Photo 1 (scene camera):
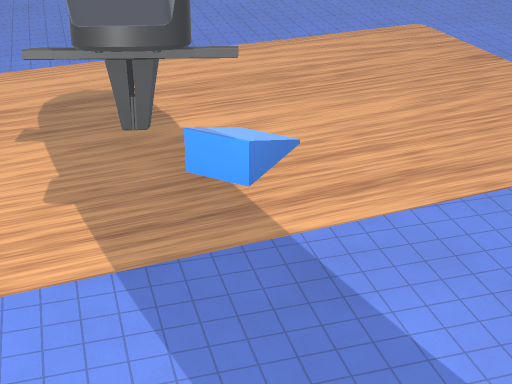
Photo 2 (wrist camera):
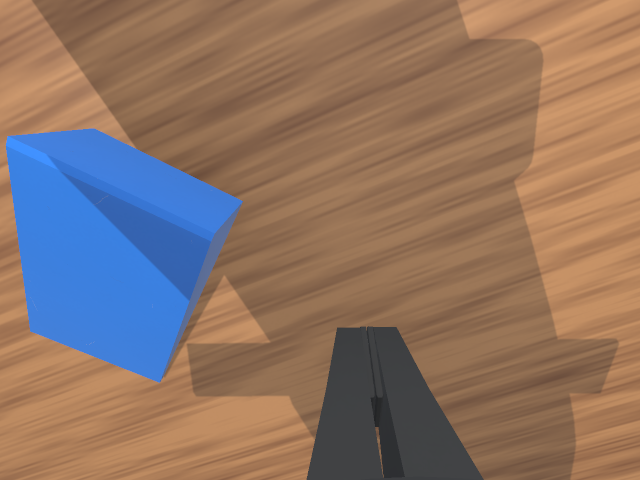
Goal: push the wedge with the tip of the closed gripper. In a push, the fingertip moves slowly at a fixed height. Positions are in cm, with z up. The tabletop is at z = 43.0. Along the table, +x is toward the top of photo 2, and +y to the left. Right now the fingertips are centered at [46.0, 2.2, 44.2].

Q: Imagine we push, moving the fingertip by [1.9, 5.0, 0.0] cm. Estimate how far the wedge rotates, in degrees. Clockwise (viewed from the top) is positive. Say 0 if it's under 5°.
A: 0

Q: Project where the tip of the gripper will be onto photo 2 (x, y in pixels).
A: [178, 277]

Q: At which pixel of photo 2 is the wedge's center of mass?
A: [125, 254]

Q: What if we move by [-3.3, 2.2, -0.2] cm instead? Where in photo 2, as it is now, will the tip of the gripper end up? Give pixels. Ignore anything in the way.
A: [290, 423]

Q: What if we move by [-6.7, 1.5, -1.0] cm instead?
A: [314, 476]
